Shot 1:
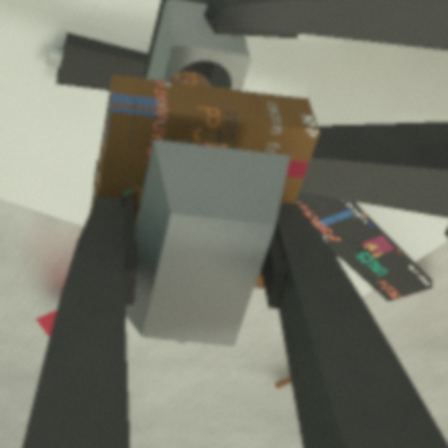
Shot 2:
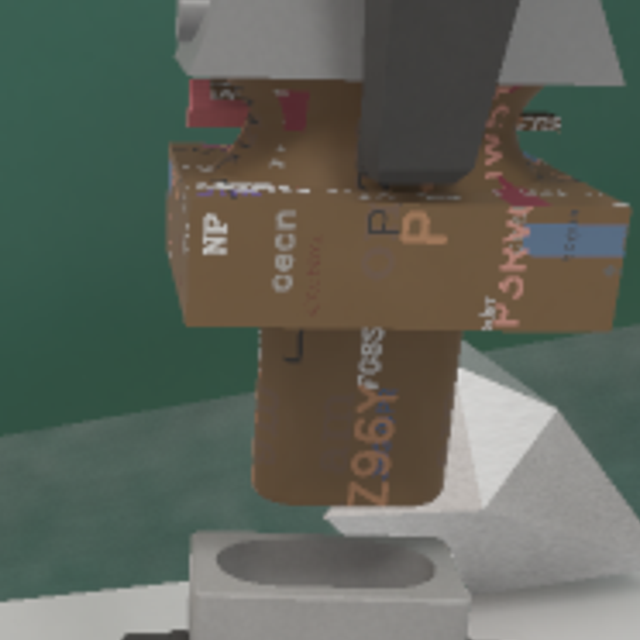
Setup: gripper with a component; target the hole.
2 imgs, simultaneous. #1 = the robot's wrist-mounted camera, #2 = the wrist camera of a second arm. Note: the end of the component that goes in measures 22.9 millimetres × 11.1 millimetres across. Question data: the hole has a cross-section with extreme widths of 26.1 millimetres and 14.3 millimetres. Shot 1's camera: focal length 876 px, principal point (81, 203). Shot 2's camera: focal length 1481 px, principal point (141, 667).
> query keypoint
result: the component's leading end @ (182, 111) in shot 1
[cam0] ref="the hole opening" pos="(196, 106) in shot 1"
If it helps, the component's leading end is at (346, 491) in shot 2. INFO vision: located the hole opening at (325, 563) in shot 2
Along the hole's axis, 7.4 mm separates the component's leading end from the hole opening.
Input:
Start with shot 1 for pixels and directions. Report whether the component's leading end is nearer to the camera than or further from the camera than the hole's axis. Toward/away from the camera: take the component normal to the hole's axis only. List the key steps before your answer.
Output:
Shot 1: tip at (182, 111), hole at (196, 106)
Shot 2: tip at (346, 491), hole at (325, 563)
Let g be the gap along the axis, d the offset away from shot 1's camera, and s the offset to the right in shot 1
s ≈ -3.6 mm
In shot 1 it looks 0.6 mm out along the axis: 0.53 g + 0.85 d + 0.01 s = 0.6
In shot 2 it looks 8.7 mm out along the axis: 0.93 g - 0.18 d - 0.33 s = 8.7
Solving: g = 7.3 mm, d = -3.8 mm
Answer: nearer

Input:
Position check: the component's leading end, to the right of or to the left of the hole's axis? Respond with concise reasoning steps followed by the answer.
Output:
Tip at (182, 111), hole at (196, 106)
Gap along the axis ≈ 7.4 mm
Pushed straight in, it lands at (180, 95)
Its miss has a component of 14.5 px to the left
Scale that way ≈ 4.07 px/mm
Offset = 14.5 / 4.07 = 3.6 mm
Answer: left

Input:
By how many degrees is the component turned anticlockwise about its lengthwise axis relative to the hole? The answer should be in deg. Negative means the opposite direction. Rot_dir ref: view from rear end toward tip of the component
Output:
3

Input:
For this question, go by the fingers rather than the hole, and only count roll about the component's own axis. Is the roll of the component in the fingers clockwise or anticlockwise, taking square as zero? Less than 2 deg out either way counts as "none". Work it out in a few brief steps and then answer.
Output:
Across its tip, its midline runs from (161, 108) to (204, 114)
Square in the fingers, that would run from (160, 110) to (204, 112)
So it's rolled about 6° clockwise
Answer: clockwise
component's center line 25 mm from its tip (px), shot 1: (190, 172)
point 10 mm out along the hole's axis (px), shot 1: (200, 128)
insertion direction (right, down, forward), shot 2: [-0.02, 0.89, 0.45]
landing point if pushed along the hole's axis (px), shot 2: (341, 549)

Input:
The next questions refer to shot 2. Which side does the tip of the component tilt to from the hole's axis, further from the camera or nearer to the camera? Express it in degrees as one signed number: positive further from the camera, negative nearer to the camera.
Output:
0

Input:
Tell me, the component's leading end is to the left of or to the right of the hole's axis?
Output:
right

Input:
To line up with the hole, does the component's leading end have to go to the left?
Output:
yes
